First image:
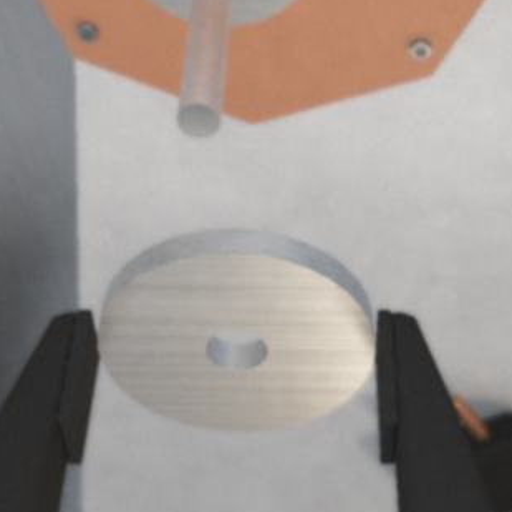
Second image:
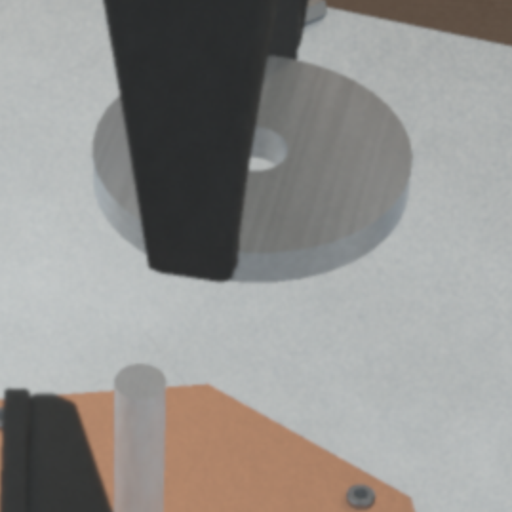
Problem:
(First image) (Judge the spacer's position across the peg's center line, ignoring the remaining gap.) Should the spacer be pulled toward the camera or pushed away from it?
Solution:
pulled
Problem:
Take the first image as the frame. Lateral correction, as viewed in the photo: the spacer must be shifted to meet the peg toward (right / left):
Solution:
Left
